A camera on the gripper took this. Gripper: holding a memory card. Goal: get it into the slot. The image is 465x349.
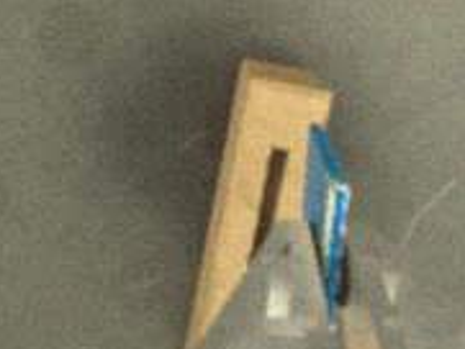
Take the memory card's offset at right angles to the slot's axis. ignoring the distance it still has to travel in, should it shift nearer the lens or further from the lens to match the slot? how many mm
further from the lens, 4 mm
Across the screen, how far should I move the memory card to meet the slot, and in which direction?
9 mm to the left
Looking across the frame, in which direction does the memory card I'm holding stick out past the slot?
To the right.
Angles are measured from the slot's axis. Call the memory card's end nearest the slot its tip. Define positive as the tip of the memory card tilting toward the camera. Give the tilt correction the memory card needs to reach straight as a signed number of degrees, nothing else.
-5
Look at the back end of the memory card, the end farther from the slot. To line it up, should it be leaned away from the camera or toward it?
Toward it
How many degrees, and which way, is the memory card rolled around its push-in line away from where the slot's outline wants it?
8° counterclockwise.
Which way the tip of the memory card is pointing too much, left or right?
It points too much to the right.
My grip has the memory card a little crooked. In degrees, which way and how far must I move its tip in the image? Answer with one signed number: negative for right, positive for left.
3°
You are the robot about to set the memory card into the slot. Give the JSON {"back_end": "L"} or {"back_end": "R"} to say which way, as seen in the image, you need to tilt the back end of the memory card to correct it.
{"back_end": "R"}
